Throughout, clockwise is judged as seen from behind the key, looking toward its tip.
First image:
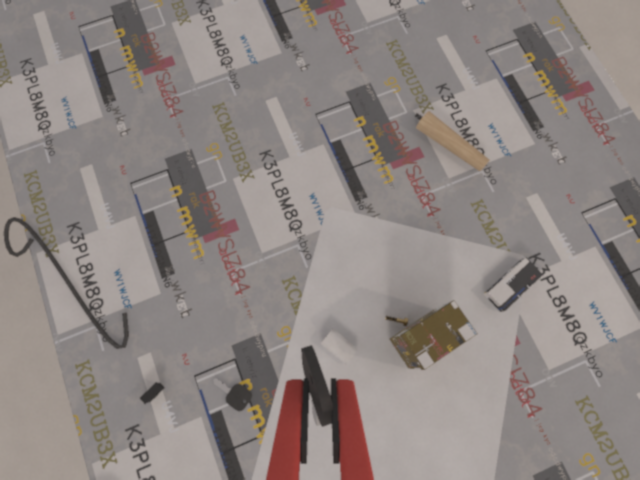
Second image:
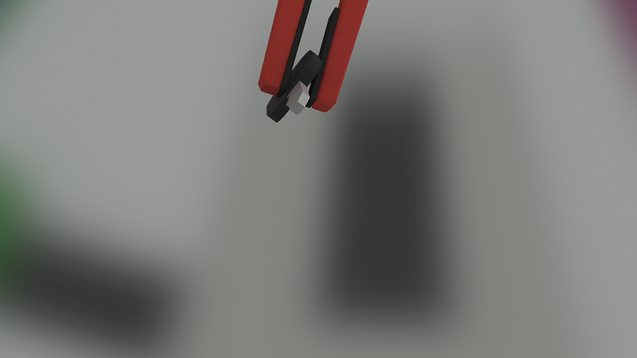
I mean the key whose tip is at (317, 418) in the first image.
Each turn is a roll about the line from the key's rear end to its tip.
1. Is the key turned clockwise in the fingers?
no
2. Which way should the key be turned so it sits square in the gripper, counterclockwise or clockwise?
clockwise
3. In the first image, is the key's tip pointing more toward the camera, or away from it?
away
